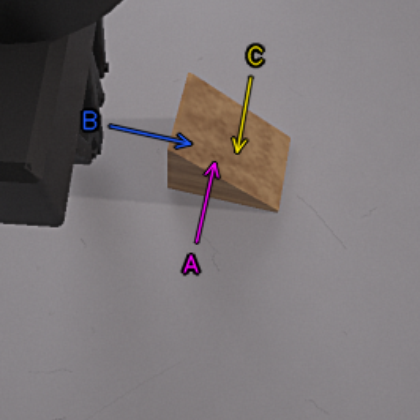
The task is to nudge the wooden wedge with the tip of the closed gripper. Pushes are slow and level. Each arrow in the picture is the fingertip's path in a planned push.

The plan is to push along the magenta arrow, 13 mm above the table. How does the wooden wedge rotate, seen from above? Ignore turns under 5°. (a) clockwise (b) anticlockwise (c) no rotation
c
